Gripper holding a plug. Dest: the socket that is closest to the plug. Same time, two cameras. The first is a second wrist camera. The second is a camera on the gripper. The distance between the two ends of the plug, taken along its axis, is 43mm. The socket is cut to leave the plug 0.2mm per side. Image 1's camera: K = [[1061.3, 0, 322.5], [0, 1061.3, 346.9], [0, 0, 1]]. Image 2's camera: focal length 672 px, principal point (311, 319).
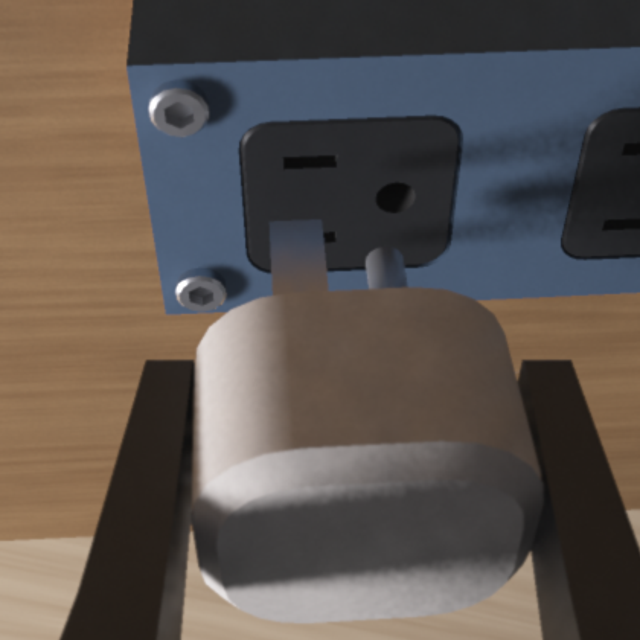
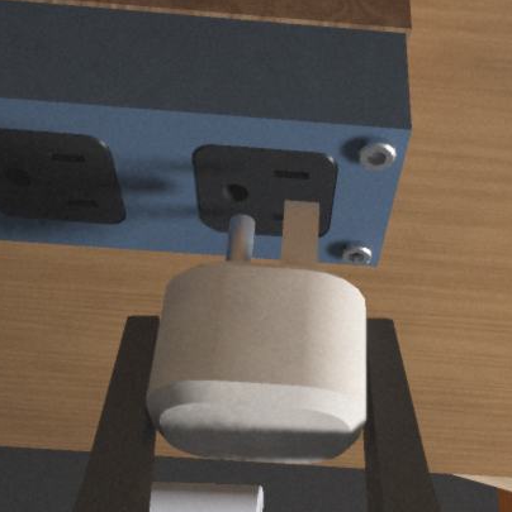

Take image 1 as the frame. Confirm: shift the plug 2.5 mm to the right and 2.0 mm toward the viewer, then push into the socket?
Yes. It's already straight, so go ahead.
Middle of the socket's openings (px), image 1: (350, 199)
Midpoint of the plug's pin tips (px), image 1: (337, 260)
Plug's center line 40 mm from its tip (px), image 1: (366, 529)
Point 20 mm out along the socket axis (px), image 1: (364, 311)
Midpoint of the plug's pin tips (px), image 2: (273, 222)
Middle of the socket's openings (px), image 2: (264, 195)
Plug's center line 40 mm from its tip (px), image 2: (257, 417)
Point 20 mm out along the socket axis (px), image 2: (256, 276)
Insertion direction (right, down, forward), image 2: [0.04, -0.85, 0.53]
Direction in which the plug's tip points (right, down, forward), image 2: [0.04, -0.86, 0.51]
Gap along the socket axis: 8.8 mm
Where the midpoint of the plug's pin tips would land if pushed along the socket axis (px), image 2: (276, 188)
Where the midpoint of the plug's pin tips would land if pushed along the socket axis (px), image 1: (332, 214)
